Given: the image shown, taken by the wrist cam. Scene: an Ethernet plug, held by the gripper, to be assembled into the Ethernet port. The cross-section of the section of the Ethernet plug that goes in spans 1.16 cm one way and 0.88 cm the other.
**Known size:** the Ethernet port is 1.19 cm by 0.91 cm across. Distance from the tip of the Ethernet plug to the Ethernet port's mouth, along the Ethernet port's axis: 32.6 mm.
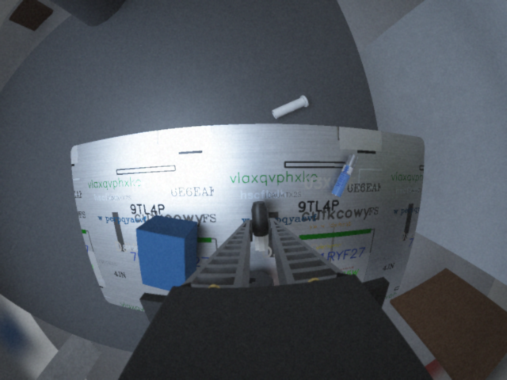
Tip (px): (261, 248)
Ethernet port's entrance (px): (249, 279)
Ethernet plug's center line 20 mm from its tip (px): (260, 228)
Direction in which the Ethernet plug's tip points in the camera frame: [0.07, 0.98, 0.16]
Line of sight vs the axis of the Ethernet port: 53.9°
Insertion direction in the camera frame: [0.05, 0.98, 0.18]
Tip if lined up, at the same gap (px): (247, 251)
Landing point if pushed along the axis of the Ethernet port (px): (263, 276)
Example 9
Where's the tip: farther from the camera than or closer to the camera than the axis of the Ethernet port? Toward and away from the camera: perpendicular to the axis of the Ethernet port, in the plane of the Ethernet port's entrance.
Farther
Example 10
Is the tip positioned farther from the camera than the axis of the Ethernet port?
Yes
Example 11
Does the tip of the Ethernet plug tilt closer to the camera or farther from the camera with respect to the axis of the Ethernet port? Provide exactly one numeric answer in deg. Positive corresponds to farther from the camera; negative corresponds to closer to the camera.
-1.0
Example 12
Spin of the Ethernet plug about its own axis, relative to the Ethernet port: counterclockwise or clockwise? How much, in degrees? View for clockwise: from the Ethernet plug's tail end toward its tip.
Hard to tell from this view: somewhere between 20.0° clockwise and 15.0° counterclockwise. A closer look or another angle would help.
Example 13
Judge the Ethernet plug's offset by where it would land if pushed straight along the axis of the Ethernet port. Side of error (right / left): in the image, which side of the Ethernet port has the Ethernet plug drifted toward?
Right
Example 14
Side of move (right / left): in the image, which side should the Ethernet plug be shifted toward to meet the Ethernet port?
Left
